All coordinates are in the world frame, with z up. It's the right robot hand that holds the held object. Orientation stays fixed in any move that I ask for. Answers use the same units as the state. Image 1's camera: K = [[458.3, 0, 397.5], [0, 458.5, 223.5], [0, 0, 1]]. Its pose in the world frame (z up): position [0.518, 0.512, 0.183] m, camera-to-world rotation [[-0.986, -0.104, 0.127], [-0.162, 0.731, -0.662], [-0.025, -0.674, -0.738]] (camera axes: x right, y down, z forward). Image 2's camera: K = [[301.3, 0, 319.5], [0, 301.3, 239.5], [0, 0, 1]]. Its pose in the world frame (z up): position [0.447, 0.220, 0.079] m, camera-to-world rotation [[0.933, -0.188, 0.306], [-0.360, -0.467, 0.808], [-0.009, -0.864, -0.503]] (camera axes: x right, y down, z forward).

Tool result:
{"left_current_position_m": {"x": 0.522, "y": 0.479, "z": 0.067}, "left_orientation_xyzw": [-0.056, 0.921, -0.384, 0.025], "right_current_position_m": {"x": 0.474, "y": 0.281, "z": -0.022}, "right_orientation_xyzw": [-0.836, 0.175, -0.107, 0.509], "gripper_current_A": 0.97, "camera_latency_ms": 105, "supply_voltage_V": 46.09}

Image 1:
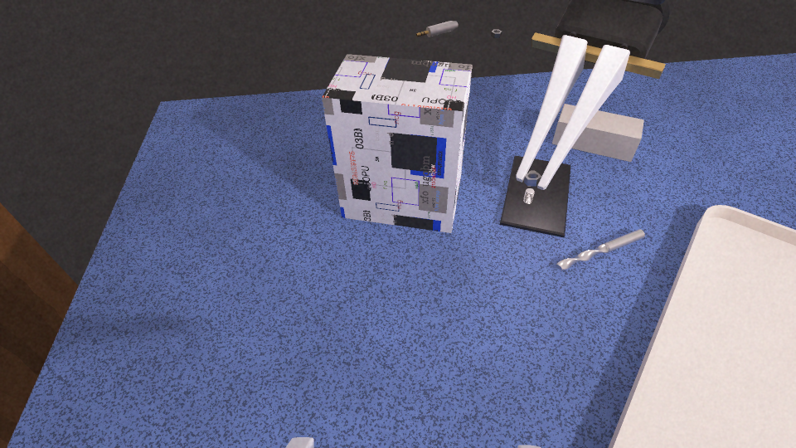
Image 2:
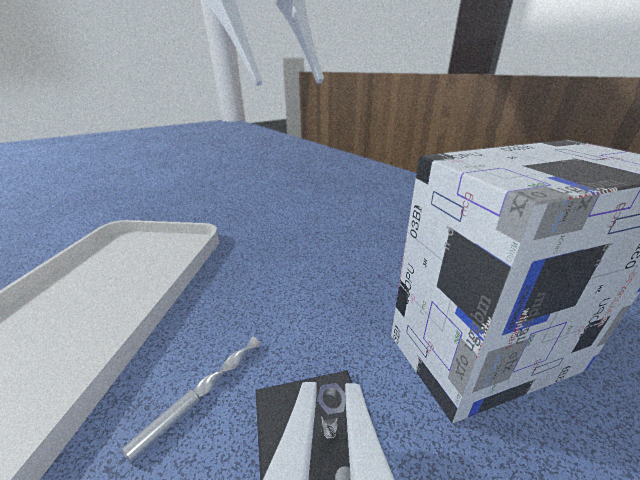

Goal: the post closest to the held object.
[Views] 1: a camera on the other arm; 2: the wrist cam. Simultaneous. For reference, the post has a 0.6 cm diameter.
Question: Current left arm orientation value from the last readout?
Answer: [-0.056, 0.921, -0.384, 0.025]
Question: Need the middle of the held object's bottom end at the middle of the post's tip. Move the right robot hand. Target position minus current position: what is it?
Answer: {"x": 0.000, "y": 0.000, "z": -0.007}
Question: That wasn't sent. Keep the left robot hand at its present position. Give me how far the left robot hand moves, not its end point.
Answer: {"x": 0.000, "y": 0.000, "z": 0.000}
